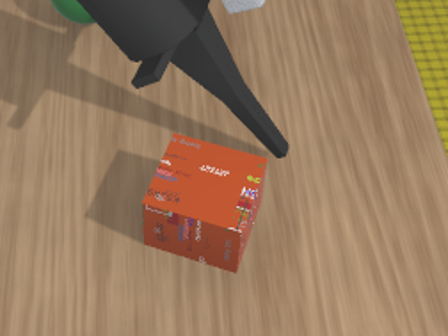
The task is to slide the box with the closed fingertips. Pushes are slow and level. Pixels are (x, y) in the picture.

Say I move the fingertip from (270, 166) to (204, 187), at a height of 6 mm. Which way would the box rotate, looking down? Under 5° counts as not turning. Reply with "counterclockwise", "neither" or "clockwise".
counterclockwise
